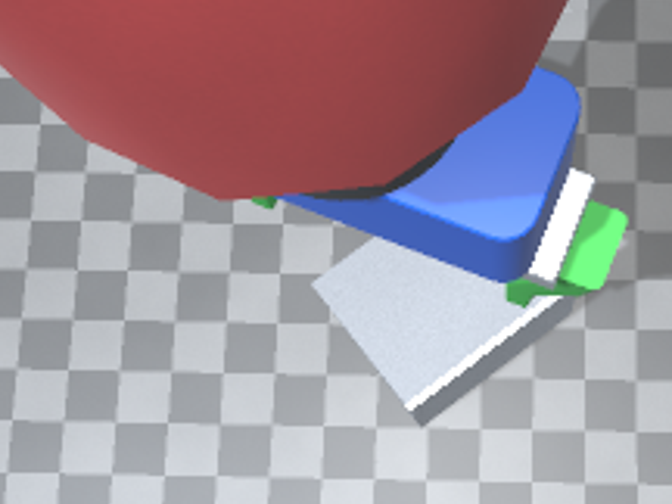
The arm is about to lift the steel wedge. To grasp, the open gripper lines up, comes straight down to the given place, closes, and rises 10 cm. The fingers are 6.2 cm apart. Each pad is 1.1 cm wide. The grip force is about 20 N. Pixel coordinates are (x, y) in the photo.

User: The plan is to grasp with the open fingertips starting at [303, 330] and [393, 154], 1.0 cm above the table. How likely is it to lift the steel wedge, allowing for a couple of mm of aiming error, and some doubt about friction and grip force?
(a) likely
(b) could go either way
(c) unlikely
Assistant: c
